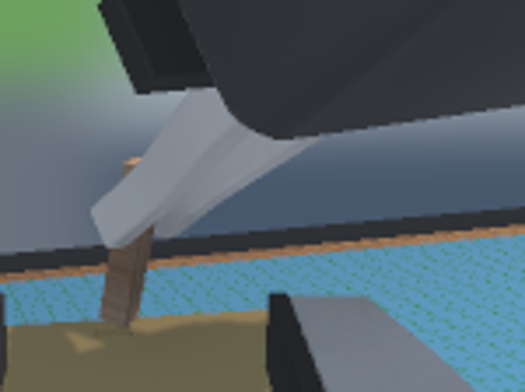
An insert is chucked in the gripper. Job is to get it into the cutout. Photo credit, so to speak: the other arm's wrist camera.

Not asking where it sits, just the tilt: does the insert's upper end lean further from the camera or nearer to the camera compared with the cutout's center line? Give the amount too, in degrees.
Unclear from this view: probably between 33 deg nearer and 4 deg nearer. I'd look again from closer, or from another side.
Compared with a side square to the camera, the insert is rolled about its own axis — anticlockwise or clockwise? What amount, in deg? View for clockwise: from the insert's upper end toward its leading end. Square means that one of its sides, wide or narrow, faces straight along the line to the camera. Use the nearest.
Can't tell exactly from this view: probably between 71 deg clockwise and 14 deg clockwise. I'd look again from closer, or from another side.
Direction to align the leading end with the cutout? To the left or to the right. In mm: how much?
1.4 mm left
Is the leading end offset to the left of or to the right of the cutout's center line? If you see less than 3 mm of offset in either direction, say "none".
none
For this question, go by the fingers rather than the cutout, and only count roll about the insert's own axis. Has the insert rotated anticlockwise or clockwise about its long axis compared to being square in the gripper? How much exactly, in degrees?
Can't tell exactly from this view: somewhere between 10 deg clockwise and 47 deg anticlockwise. A closer look or another angle would help.
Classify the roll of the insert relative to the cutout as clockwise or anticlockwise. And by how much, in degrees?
Unclear from this view: probably between 39 deg clockwise and 17 deg anticlockwise. A closer look or another angle would help.
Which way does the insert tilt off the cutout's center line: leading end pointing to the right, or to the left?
left
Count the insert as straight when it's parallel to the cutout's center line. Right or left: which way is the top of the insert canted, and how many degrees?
Right, 12 degrees
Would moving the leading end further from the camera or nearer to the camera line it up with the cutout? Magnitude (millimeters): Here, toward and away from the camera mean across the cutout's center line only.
Unclear from this view: somewhere between 13.0 mm nearer and 2.0 mm further. I'd look again from closer, or from another side.
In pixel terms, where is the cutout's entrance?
(113, 331)
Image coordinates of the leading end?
(118, 318)
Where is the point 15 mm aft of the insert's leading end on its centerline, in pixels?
(127, 267)
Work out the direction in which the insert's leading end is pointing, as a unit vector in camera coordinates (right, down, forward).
[-0.16, 0.90, 0.41]
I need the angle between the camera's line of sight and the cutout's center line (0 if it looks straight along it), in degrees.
74
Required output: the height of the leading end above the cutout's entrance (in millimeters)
2.5
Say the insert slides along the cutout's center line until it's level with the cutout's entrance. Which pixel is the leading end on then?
(118, 327)
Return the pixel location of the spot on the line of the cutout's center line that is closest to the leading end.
(113, 322)
